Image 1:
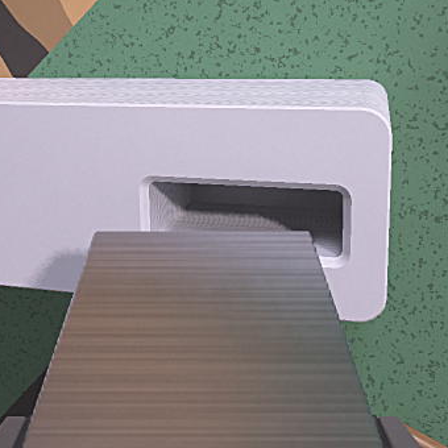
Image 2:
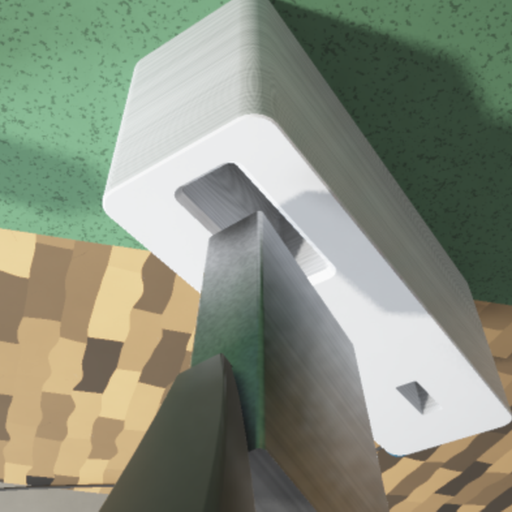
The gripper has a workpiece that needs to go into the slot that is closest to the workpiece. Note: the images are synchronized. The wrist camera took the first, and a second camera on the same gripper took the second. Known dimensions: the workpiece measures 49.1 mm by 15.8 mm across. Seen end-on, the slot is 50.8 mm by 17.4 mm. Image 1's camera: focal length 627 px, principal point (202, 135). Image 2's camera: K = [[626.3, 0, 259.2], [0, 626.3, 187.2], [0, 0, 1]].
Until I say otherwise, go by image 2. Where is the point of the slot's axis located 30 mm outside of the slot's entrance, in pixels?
(262, 324)
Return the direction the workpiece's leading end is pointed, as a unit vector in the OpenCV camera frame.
[0.00, -0.42, 0.91]
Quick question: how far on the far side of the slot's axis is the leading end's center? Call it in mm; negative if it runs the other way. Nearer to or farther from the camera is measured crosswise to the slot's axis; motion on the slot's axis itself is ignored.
2
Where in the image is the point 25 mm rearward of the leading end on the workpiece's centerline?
(288, 359)
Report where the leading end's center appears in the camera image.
(284, 295)
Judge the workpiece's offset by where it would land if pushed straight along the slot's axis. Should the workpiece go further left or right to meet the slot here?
left
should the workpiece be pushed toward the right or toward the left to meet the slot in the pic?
toward the left
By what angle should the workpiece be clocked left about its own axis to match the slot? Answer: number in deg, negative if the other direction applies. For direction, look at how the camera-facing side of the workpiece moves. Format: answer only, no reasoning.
2
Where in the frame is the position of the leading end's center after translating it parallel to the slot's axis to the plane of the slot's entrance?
(280, 240)
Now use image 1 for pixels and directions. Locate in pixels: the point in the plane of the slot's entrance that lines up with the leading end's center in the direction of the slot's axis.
(222, 233)
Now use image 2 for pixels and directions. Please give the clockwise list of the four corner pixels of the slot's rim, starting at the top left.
(178, 194), (232, 165), (331, 272), (282, 293)
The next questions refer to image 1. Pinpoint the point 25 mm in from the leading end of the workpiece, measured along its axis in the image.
(202, 330)
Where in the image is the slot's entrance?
(240, 220)
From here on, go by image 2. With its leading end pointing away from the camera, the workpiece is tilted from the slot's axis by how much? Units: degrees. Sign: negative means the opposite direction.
17
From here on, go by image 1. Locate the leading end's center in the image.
(202, 262)
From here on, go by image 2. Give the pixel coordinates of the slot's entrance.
(259, 235)
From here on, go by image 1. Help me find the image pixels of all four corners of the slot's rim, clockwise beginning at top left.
(145, 182), (343, 192), (341, 261), (148, 245)
